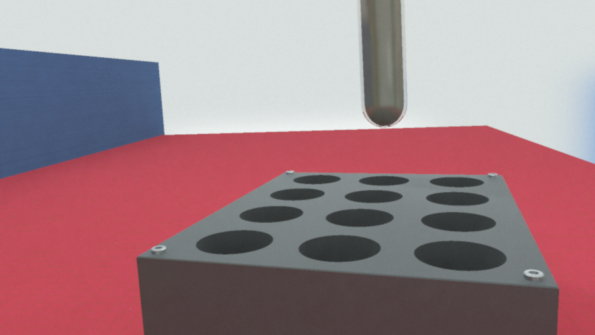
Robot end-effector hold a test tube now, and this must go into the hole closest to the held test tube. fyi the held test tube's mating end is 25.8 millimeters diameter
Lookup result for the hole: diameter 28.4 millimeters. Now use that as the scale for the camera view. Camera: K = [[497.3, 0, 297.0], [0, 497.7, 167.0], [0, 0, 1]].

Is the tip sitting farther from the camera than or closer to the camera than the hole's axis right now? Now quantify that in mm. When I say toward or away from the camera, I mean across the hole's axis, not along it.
Can't tell exactly from this view: probably between 2.0 mm closer and 11.0 mm farther. A closer look or another angle would help.

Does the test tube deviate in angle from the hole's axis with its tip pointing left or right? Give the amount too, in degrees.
1° right

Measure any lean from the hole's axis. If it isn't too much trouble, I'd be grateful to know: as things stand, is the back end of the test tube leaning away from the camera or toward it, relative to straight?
Away

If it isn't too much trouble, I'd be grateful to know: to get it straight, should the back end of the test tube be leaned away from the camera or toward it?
Toward
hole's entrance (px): (383, 180)
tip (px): (384, 127)
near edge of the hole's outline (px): (383, 185)
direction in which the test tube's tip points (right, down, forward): [0.06, 0.99, 0.13]
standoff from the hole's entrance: 29.9 mm
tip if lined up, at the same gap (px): (383, 128)
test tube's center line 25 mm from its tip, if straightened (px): (384, 82)
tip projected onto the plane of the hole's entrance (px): (385, 179)
